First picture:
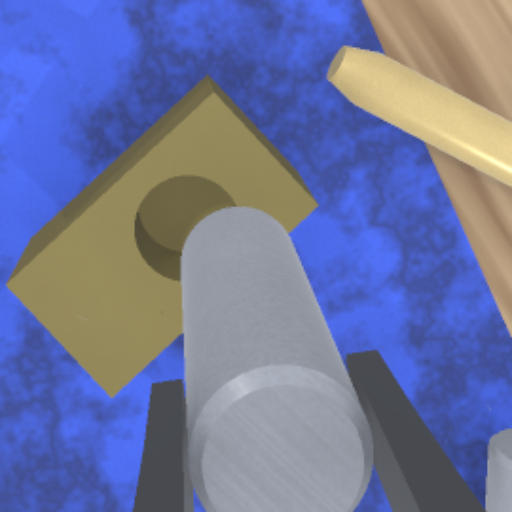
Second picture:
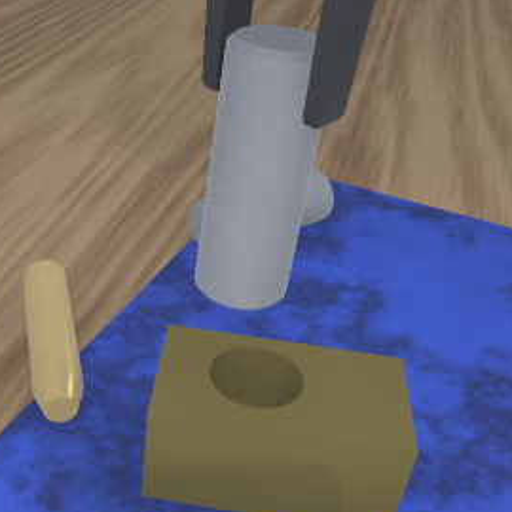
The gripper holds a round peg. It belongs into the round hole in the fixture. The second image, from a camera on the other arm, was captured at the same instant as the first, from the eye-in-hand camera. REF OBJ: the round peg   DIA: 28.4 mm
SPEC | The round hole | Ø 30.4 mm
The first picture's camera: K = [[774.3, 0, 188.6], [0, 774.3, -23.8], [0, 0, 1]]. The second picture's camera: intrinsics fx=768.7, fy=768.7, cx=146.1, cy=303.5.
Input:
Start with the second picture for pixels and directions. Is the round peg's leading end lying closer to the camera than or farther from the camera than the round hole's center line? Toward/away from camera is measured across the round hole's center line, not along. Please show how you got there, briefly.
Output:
The second picture: tip at (239, 287), round hole at (256, 376)
The first picture: tip at (237, 260), round hole at (187, 228)
Let g be the gap along the axis, d the offset away from the second picture's camera, and s the offset to the right in the second picture
s ≈ -10.0 mm
In the second picture it looks 25.8 mm out along the axis: 0.77 g + 0.64 d + 0.02 s = 25.8
In the first picture it looks 11.9 mm across the axis (right is positive): 0.6 d - 0.8 s = 11.9
Solving: g = 28.4 mm, d = 6.5 mm
Final answer: farther
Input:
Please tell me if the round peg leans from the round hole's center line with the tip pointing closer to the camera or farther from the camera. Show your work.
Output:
If it were straight, the round peg would be seen about 56° from end-on
It's seen about 58° from end-on
Its rear end leans 58 - 56 = 2° farther from the camera, so its tip points closer to the camera
Final answer: closer
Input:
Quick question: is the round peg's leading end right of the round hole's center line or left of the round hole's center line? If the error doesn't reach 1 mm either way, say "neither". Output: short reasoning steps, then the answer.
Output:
Tip at (239, 287), round hole at (256, 376)
Gap along the axis ≈ 28.3 mm
Pushed straight in, it lands at (228, 358)
Its miss has a component of 30.7 px left
Scale that way ≈ 3.08 px/mm
Offset = 30.7 / 3.08 = 10.0 mm
Final answer: left
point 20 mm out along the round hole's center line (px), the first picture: (189, 254)
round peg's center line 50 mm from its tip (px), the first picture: (262, 369)
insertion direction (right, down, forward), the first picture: [-0.02, 0.00, 1.00]
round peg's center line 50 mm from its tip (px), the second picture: (265, 135)
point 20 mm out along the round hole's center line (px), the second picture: (265, 326)
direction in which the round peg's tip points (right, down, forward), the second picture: [-0.08, 0.83, 0.56]
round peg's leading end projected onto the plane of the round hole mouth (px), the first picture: (229, 223)
